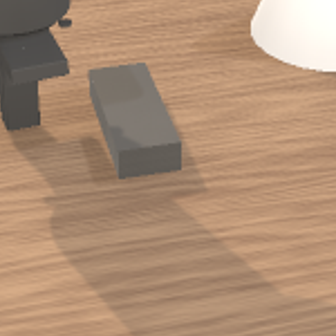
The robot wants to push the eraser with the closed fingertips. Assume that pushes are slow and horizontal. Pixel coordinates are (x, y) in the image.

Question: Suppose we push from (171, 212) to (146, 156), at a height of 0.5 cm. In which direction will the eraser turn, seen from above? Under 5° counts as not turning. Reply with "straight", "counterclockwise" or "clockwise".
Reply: straight
